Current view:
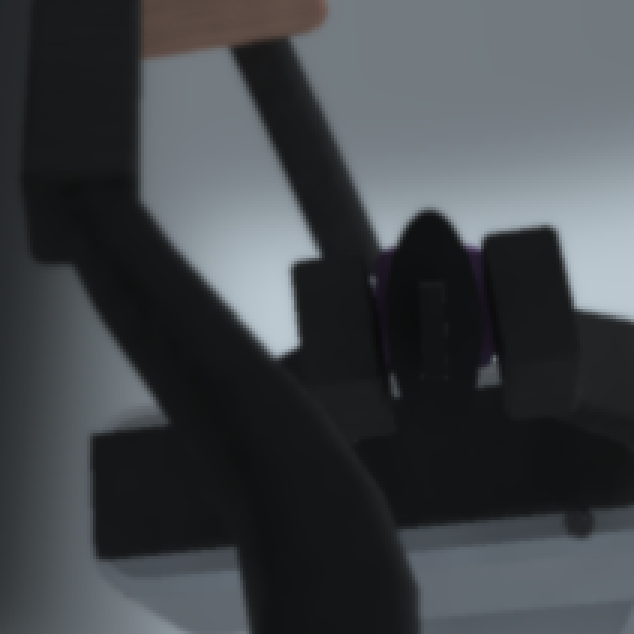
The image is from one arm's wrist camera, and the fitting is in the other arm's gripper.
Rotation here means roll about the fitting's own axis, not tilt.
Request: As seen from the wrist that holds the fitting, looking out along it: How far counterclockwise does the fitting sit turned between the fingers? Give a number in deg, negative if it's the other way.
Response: 7
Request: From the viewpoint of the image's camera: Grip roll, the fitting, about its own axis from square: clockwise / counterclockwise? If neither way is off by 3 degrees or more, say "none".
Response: Clockwise
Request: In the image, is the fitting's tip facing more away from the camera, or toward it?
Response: Toward
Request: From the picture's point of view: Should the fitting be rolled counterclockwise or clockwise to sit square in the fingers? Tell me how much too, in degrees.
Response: Counterclockwise, 7 degrees
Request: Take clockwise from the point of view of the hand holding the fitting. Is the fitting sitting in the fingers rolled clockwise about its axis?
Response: No
